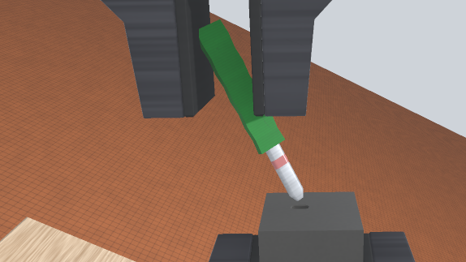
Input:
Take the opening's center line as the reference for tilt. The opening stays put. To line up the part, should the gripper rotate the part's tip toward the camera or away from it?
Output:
Rotate the tip 3° away from the camera.
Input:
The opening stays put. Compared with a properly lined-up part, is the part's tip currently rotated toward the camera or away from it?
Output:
The tip is rotated 3° toward the camera.
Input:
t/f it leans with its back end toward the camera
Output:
false
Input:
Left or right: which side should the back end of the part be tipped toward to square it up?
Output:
Right
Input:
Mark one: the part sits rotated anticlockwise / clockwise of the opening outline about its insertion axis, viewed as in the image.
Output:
anticlockwise
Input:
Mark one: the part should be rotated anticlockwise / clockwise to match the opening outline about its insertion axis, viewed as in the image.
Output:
clockwise
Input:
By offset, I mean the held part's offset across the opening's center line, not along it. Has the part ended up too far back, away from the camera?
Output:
No
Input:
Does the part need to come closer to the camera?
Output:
No.
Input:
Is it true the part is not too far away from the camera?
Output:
Yes
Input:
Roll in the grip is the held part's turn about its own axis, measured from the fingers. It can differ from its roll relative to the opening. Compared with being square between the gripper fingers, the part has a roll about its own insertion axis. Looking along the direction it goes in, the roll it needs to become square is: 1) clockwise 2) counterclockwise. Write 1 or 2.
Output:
1
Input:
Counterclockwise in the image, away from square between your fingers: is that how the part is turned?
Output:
Yes
